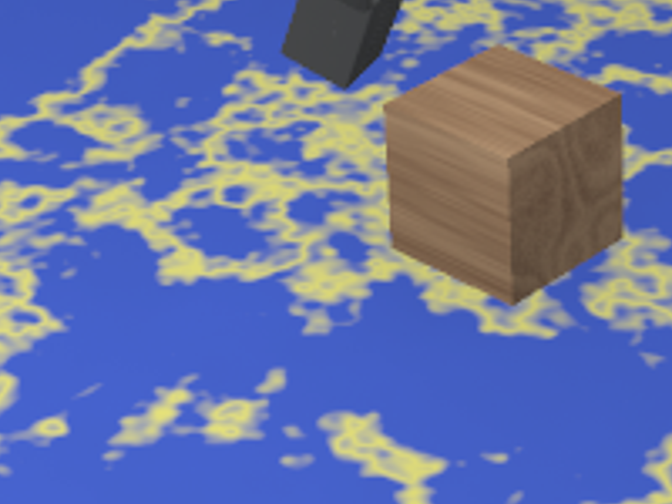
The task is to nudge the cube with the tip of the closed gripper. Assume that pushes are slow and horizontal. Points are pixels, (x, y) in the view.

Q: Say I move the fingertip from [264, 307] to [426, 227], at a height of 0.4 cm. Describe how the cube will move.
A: It slides, and turns clockwise by about 30° (seen from above).
